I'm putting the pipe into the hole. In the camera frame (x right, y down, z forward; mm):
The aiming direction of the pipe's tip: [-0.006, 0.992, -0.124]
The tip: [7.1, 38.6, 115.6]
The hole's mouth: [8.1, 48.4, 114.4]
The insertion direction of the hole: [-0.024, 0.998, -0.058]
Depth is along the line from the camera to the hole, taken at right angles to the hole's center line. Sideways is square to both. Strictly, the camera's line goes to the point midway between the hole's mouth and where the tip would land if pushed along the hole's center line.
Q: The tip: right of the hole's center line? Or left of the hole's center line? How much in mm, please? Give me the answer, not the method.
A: Left, 1.2 mm

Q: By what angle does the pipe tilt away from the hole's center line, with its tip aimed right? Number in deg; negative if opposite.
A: 1

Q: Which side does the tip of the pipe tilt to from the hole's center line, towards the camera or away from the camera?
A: Towards

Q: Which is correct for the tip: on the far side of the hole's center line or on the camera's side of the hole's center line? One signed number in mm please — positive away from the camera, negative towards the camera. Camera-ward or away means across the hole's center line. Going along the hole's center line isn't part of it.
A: 0.5
